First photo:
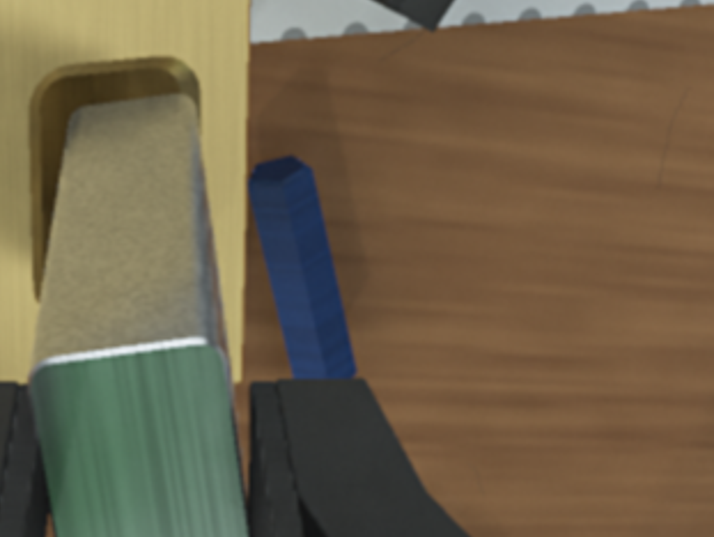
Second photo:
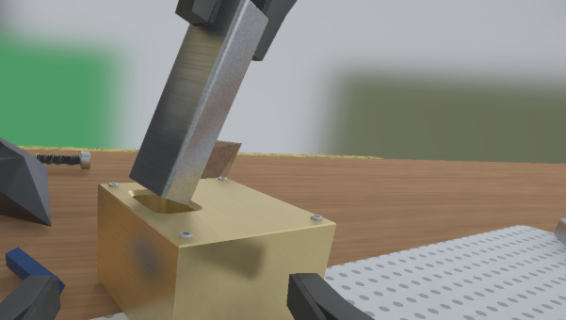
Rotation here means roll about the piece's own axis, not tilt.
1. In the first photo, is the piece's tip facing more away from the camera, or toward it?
Away
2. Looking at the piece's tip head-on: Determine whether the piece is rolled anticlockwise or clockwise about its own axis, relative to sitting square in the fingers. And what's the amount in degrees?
Clockwise, 8°
